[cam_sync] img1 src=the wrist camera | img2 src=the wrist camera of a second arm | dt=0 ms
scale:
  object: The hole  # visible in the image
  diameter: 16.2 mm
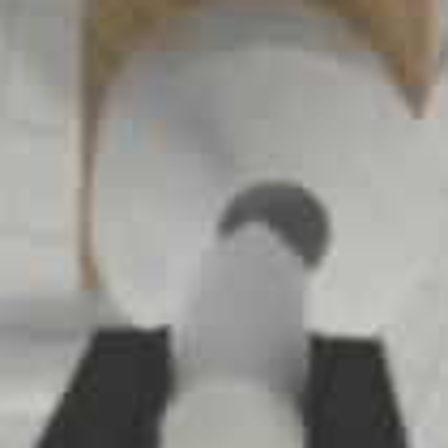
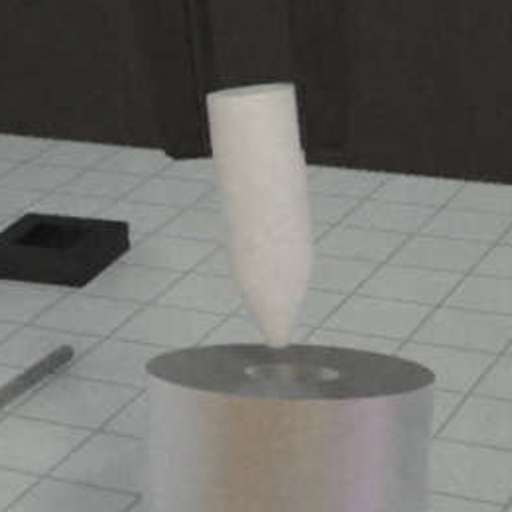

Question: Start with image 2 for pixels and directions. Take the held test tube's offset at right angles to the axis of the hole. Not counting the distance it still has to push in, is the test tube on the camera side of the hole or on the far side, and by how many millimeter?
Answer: On the far side, 3 mm.
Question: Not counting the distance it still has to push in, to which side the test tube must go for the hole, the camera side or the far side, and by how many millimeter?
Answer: To the camera side, 3 mm.
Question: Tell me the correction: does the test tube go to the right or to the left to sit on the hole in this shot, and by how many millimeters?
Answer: To the right, 2 millimeters
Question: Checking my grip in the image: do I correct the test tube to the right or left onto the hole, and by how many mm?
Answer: Right, 2 mm
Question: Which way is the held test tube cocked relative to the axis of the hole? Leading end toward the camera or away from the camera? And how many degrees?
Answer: away, 3°
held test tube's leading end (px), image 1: [256, 233]
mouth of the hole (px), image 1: [274, 234]
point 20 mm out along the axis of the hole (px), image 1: [287, 300]
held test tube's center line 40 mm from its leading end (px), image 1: [235, 415]
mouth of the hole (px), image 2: [292, 372]
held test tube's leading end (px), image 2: [278, 345]
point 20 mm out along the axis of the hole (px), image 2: [296, 256]
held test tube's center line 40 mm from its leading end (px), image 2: [254, 112]
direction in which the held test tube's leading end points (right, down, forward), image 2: [0.12, 0.96, 0.24]
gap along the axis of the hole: 4 mm
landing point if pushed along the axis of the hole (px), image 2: [278, 369]
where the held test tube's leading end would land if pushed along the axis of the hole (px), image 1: [254, 221]
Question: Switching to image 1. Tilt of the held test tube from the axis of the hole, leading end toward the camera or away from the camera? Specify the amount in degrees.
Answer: toward, 4°
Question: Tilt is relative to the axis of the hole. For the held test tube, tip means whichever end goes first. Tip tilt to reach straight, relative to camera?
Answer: 4° away from the camera.
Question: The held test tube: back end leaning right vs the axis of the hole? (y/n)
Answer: no
